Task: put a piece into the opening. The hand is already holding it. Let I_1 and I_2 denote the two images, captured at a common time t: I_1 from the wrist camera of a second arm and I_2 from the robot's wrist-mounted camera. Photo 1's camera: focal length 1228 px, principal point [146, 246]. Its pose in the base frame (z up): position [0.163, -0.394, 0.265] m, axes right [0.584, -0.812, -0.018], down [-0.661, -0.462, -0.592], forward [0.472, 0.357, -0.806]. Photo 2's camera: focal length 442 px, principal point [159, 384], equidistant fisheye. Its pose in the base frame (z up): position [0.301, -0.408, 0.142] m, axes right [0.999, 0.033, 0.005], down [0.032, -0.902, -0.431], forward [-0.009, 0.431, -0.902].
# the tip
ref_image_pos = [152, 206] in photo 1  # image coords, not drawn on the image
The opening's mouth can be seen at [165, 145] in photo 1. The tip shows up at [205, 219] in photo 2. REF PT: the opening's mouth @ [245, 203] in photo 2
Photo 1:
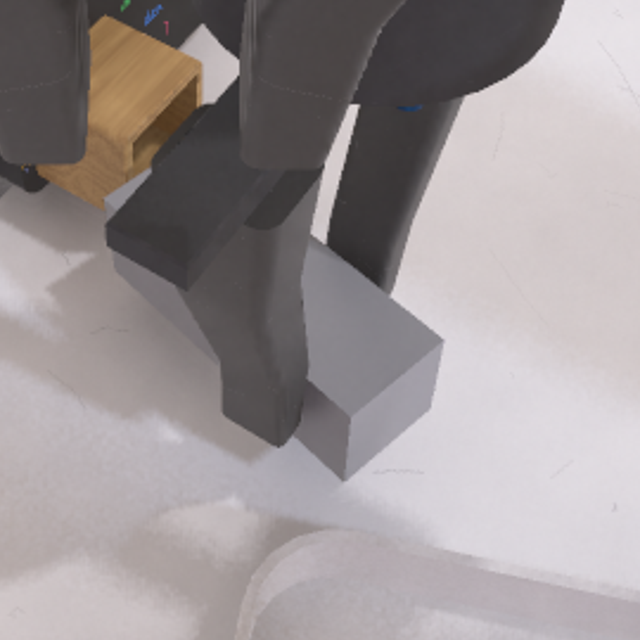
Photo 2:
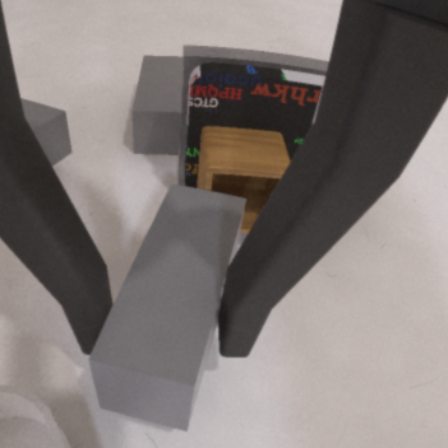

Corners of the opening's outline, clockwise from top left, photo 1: [197, 73], [195, 146], [135, 215], [132, 143]
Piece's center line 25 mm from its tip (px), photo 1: [219, 263]
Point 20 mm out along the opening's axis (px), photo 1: [231, 179]
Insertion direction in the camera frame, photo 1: [-0.82, -0.46, 0.35]
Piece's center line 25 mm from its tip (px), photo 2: [190, 262]
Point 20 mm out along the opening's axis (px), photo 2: [250, 239]
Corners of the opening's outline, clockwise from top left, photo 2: [212, 173], [287, 179], [273, 231], [206, 226]
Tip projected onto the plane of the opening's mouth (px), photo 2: [204, 208]
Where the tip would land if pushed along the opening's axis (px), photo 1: [130, 194]
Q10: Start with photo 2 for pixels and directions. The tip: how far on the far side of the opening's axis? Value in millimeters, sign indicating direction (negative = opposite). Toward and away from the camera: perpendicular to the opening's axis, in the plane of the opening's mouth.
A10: 0.6
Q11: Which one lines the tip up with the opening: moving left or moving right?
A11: Right
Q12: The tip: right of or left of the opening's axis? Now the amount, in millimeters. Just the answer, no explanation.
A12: 16.2 mm left
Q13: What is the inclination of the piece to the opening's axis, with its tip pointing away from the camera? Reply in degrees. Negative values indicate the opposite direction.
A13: 7
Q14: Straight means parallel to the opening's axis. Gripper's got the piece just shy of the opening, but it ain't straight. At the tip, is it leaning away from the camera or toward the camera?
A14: Away
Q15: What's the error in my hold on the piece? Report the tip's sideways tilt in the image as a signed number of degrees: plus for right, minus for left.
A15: 14°
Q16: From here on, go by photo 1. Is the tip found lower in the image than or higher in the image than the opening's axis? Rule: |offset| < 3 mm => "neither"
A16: Lower
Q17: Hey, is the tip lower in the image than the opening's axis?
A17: Yes
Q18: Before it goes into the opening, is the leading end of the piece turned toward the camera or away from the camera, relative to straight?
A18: away
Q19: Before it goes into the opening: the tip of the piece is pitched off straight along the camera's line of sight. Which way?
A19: Away from the lens
